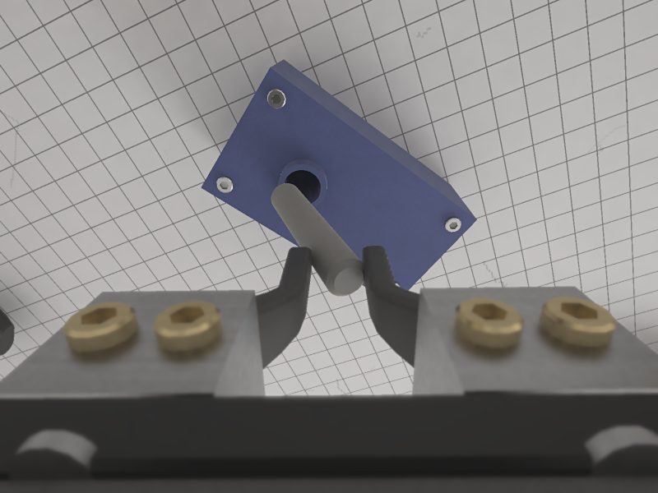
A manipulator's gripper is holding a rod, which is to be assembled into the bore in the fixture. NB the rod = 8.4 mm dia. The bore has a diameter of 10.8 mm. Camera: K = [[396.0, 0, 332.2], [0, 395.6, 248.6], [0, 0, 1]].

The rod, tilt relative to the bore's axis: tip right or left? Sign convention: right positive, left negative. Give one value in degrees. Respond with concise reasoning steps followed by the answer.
Tip at (284, 196)
30 mm back along its center line: (321, 244)
If it were straight, that would be at (269, 248)
The difference has a component of 49.5 px right
At about 4.66 px/mm, that's 49.5 / 4.66 = 10.6 mm
Its rear end leans asin(10.6 / 30) = 21° that way, so its tip points left
Answer: -21

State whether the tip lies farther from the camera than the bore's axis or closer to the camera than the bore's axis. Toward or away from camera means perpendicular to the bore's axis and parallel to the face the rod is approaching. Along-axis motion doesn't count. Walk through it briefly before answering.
Tip at (284, 196), bore at (302, 188)
Gap along the axis ≈ 5.1 mm
Pushed straight in, it lands at (286, 189)
Its miss has a component of 5.5 px farther from the camera
Scale that way ≈ 3.24 px/mm
Offset = 5.5 / 3.24 = 1.7 mm
Answer: farther

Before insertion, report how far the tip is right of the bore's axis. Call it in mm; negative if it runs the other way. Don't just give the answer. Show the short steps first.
Tip at (284, 196), bore at (302, 188)
Gap along the axis ≈ 5.1 mm
Pushed straight in, it lands at (286, 189)
Its miss has a component of 14.8 px left
Scale that way ≈ 3.48 px/mm
Offset = 14.8 / 3.48 = 4.3 mm
Answer: -4.3
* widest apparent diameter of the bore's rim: 37 px
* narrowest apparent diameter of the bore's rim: 35 px
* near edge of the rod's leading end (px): (286, 186)
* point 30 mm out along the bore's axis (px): (292, 235)
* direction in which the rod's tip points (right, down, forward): [-0.36, -0.46, 0.81]
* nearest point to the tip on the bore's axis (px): (300, 194)
